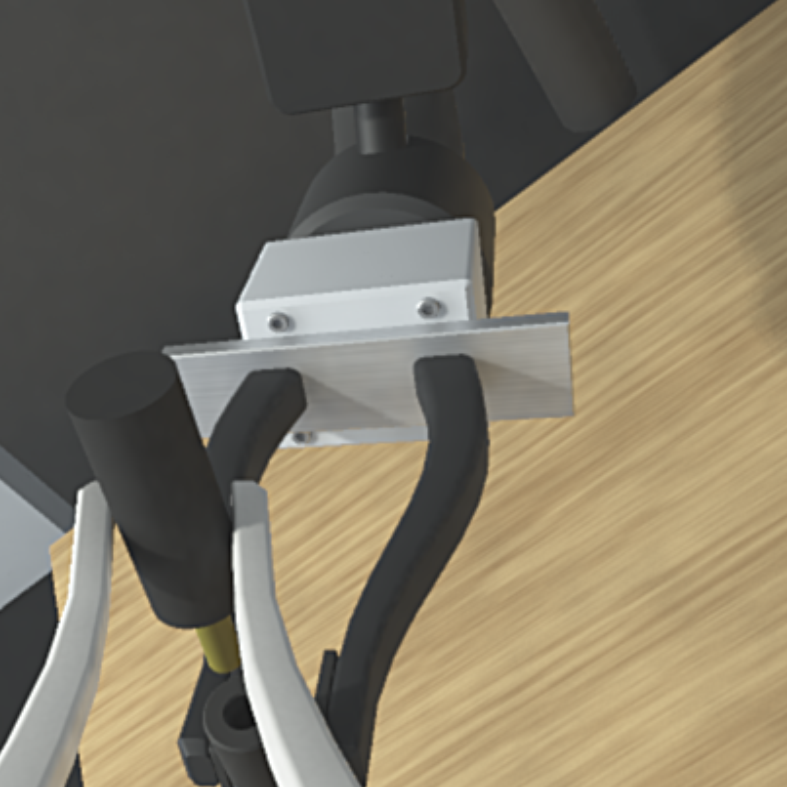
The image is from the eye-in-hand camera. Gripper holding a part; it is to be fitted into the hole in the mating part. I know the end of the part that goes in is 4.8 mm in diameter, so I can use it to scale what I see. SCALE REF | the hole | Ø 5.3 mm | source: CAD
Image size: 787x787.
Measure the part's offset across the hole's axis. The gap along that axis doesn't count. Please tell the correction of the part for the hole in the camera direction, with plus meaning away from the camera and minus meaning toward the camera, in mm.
-2.2 mm
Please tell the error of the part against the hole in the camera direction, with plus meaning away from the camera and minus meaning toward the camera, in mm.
+2.2 mm
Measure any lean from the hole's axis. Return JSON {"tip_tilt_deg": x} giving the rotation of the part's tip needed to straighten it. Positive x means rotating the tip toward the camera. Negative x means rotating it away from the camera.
{"tip_tilt_deg": -8}
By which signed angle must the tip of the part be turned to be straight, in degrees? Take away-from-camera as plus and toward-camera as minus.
+8°
